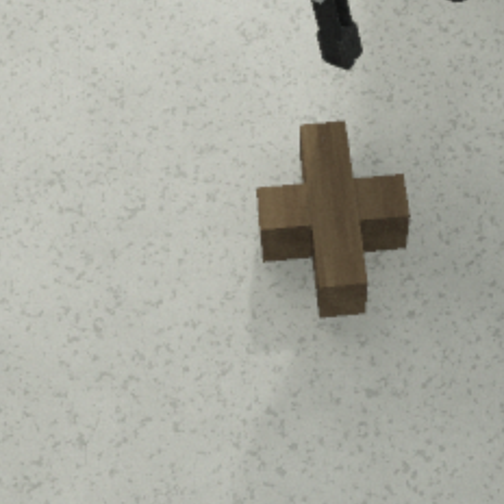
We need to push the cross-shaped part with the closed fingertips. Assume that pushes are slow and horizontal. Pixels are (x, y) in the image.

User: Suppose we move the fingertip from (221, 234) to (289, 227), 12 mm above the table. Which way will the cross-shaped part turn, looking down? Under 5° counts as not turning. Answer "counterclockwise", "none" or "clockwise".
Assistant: none
